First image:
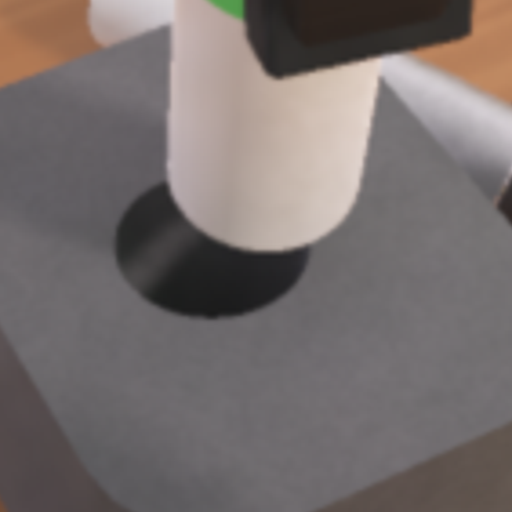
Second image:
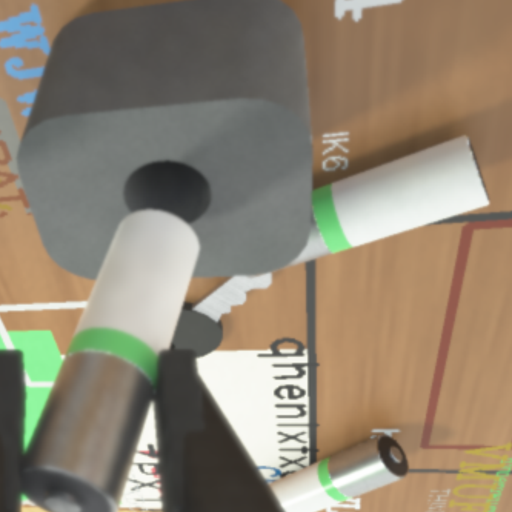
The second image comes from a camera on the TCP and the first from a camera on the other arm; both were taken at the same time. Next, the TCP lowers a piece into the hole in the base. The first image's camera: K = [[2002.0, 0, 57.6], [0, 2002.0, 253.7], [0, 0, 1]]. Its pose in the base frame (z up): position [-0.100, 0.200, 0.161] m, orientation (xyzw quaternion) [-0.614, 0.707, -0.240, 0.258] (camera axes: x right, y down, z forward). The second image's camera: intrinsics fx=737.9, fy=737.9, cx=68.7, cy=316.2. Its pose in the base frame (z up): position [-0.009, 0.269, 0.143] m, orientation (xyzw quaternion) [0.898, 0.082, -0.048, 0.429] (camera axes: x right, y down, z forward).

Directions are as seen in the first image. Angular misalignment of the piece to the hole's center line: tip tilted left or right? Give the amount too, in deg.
left, 3 degrees
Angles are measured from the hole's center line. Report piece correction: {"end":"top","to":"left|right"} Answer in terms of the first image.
{"end":"top","to":"left"}
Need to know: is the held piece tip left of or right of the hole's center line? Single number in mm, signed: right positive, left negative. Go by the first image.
4
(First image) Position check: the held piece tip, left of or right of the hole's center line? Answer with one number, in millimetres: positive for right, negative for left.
4
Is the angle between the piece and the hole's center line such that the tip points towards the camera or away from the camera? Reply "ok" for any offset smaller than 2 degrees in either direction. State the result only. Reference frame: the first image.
away
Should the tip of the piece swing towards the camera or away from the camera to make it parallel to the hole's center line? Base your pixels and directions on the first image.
towards
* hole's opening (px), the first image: (212, 242)
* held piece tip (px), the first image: (263, 172)
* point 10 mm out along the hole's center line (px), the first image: (210, 153)
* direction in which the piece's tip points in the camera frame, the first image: [0.03, 0.53, 0.85]
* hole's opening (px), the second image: (166, 195)
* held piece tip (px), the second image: (158, 240)
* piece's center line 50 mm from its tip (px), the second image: (64, 498)
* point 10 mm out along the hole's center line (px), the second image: (162, 235)
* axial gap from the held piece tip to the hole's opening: 7 mm
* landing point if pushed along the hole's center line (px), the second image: (161, 211)
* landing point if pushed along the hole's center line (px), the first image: (262, 237)
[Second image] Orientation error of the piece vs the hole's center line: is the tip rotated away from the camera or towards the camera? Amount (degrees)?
0 degrees
